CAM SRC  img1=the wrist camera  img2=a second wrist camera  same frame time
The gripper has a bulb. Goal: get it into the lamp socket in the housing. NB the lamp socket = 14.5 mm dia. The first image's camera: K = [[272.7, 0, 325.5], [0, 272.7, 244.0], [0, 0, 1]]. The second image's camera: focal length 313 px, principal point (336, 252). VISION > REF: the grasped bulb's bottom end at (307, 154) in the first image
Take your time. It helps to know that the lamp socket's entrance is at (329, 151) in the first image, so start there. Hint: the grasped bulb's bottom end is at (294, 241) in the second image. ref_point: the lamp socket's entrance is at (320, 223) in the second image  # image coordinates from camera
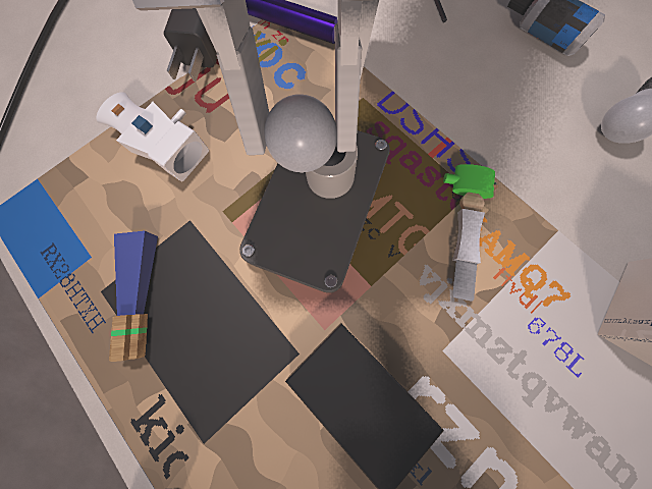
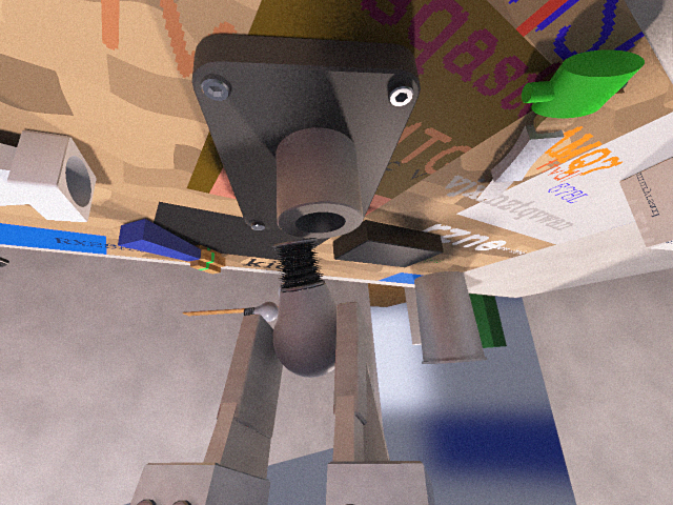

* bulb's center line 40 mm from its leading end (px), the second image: (318, 372)
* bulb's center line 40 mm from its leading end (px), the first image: (297, 123)

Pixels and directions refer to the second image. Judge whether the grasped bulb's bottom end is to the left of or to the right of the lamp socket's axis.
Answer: left

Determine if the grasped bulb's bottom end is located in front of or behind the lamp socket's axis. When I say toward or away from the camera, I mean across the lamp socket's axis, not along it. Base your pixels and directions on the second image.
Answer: behind

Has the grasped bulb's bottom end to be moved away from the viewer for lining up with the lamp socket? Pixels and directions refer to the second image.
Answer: no

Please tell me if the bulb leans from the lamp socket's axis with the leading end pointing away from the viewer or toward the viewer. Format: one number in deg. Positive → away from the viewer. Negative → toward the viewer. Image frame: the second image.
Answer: -19

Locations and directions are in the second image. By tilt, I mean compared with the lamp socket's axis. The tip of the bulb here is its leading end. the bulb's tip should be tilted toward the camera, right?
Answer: no
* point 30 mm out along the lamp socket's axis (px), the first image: (327, 99)
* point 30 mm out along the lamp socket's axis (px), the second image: (327, 330)
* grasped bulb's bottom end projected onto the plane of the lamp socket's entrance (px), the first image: (308, 158)
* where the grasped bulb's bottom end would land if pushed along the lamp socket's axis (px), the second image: (294, 232)
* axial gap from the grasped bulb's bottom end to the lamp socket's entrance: 2.9 mm

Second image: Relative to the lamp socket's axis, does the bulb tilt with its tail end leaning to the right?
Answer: yes

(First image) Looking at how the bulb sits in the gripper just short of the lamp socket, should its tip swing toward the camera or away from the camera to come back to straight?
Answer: Its tip should swing 20° toward the camera.

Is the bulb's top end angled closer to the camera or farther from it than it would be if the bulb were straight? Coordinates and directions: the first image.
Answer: It's angled closer to the camera.
